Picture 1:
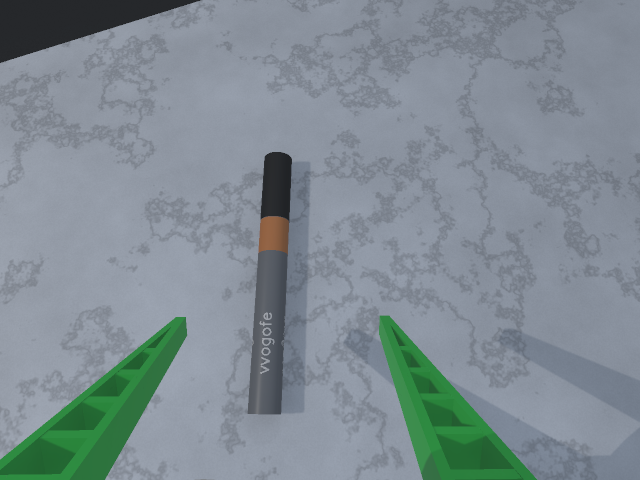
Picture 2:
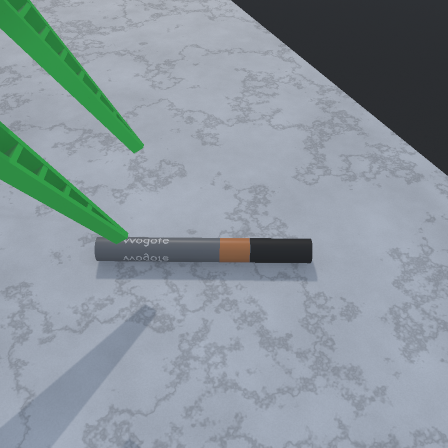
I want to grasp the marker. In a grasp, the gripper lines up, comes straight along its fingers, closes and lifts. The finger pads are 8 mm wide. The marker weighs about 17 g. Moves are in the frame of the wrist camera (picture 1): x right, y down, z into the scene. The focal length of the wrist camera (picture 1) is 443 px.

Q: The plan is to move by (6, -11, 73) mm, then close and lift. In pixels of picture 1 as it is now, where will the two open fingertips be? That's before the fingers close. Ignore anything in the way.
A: (238, 278) and (372, 277)

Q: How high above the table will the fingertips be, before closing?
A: 5 mm

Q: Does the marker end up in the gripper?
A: Yes.

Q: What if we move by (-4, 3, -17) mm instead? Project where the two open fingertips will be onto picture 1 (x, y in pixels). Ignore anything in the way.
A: (158, 345) and (372, 343)

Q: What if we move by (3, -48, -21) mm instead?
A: (174, 190) and (395, 190)
